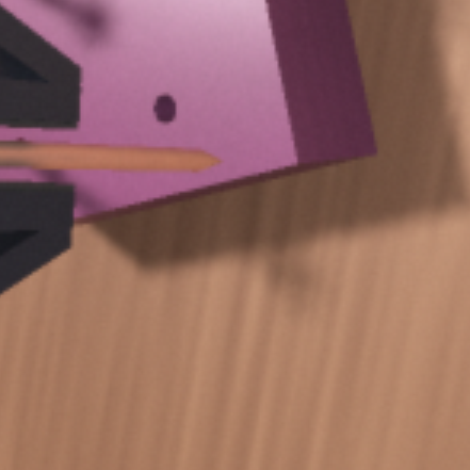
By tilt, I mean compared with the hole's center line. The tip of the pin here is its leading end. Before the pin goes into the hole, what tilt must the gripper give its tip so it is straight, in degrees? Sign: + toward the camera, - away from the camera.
-2°

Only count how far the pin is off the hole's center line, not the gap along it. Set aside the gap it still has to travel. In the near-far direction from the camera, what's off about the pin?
It's too near the camera.

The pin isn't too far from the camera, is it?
No, it isn't.

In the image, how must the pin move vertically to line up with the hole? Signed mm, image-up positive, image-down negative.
+6 mm

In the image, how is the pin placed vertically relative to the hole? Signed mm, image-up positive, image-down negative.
-6 mm

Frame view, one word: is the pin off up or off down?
down

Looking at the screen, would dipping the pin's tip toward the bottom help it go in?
No
